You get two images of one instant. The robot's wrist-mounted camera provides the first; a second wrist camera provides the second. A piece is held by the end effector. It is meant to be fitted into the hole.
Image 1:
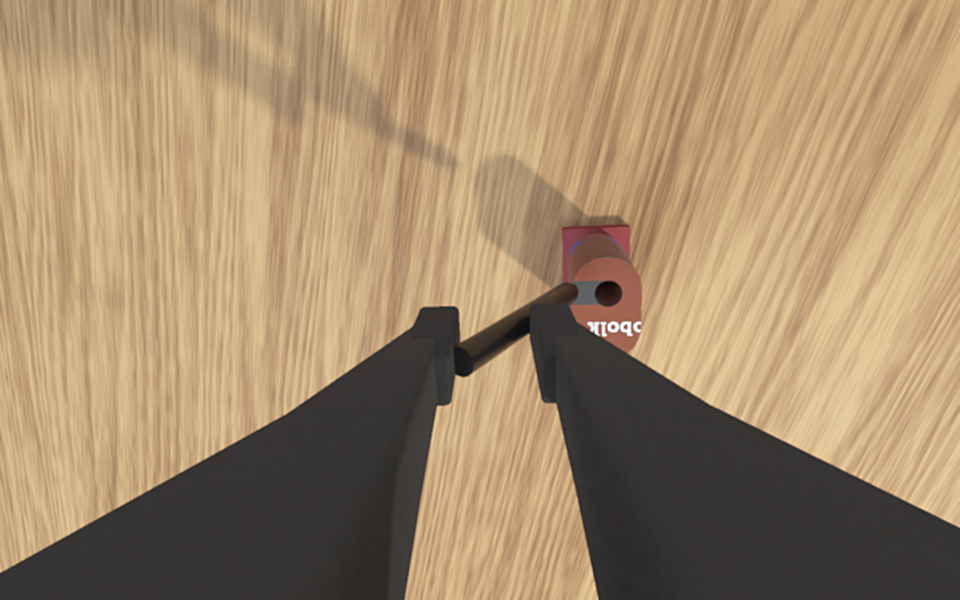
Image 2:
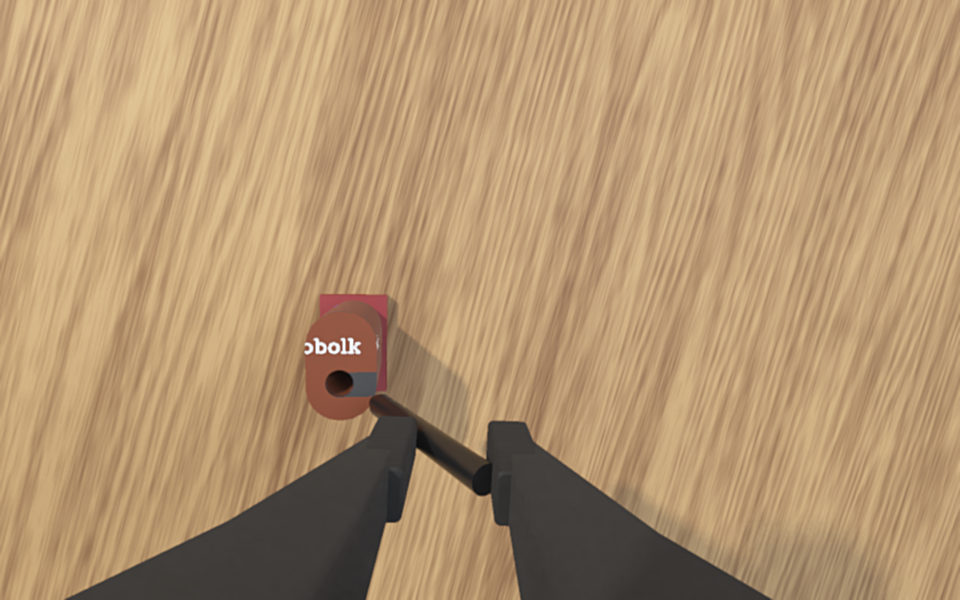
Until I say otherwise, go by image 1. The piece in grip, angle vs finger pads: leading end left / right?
right
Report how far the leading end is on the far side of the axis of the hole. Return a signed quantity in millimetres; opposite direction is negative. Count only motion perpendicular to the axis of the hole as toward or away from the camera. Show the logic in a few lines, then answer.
Image 1: leading end at [572, 289], hole at [608, 293]
Image 2: leading end at [375, 401], hole at [339, 383]
Let g be the gap along the axis, d the offset away from image 1's camera, and s the offset to the right in image 1
s ≈ -9.1 mm
In image 1 it looks -4.1 mm out along the axis: 0.31 g + 0.95 d + 0.1 s = -4.1
In image 2 it looks 0.6 mm out along the axis: 0.27 g - 0.75 d + 0.6 s = 0.6
Solving: g = 6.9 mm, d = -5.6 mm
Final answer: -5.6
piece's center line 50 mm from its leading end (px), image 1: [468, 356]
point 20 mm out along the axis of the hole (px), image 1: [617, 317]
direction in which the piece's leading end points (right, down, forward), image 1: [0.54, -0.27, 0.80]
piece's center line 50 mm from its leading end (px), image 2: [477, 473]
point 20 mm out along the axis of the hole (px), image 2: [329, 404]
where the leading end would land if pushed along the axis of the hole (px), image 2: [376, 394]
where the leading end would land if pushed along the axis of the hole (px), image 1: [571, 283]
